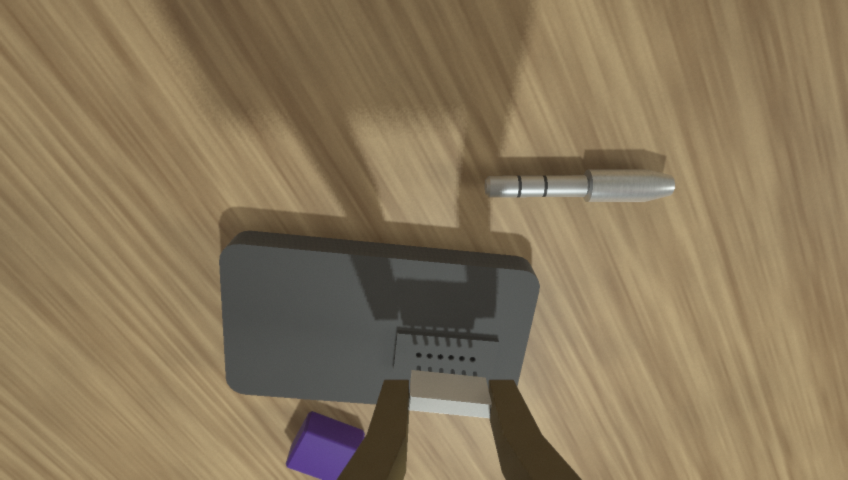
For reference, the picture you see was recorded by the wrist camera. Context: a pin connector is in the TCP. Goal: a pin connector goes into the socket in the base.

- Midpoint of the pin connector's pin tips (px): [446, 370]
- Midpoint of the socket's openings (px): [445, 357]
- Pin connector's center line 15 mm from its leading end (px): [449, 395]
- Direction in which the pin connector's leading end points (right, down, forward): [0.00, -0.21, 0.98]
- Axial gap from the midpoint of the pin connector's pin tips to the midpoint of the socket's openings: 7 mm
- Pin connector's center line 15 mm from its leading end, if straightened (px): [450, 404]
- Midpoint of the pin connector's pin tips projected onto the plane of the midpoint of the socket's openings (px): [445, 357]
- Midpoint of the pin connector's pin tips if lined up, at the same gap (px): [446, 370]
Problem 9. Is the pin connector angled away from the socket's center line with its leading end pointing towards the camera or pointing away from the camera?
Away
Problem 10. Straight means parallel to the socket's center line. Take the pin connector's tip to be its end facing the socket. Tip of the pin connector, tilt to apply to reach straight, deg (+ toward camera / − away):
11°
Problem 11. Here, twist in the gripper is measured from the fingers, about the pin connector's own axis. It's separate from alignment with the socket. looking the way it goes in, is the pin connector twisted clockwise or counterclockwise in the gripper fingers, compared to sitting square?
clockwise
